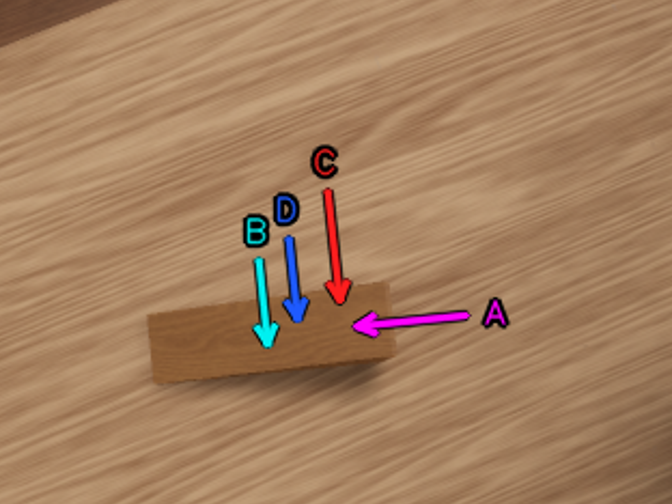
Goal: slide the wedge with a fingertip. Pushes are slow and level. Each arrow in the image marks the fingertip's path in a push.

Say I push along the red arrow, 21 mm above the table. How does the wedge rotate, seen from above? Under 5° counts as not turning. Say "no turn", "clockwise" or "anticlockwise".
clockwise
